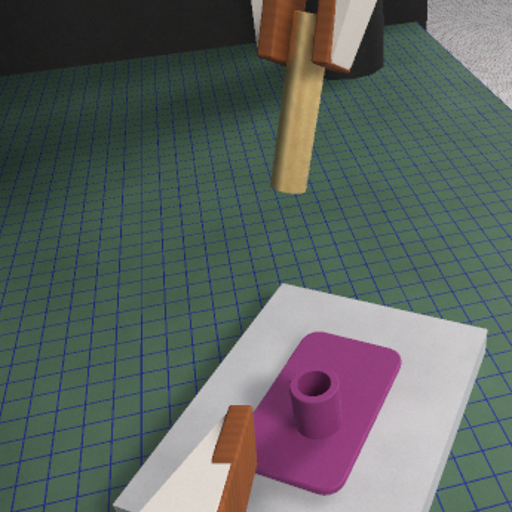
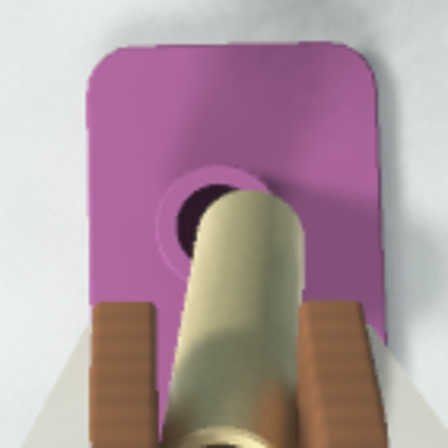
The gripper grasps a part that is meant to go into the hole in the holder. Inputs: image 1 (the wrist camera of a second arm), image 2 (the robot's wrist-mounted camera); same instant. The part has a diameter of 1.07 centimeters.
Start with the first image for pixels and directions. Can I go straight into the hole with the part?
Not yet. Swing the part's back end 15° to the left and 15° toward the viewer, pivoting on its leading end. Then slide it straight in.
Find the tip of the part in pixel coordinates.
[287, 188]
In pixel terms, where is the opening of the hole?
[314, 383]
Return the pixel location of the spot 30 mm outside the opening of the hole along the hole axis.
[306, 325]
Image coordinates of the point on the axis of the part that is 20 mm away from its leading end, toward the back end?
[297, 121]
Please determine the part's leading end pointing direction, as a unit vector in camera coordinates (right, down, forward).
[-0.18, 0.91, 0.36]
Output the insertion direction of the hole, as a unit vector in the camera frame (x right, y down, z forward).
[0.05, 0.78, 0.62]
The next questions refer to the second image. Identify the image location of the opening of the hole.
[219, 227]
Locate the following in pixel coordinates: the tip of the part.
[250, 240]
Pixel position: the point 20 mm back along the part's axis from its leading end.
[241, 325]
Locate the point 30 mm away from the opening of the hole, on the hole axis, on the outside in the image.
[227, 232]
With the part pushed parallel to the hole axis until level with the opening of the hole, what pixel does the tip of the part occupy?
[219, 223]
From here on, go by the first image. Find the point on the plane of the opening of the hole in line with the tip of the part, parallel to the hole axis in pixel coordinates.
[313, 384]
